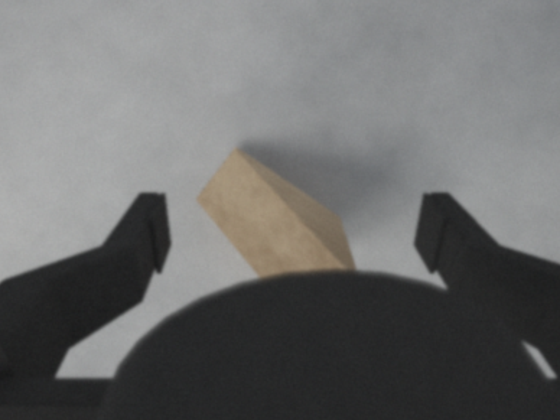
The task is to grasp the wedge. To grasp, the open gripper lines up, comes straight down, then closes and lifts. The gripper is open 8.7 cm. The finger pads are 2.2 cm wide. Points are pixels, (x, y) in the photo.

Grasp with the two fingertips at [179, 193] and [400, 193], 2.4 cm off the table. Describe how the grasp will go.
It slips out of the fingers as they lift.
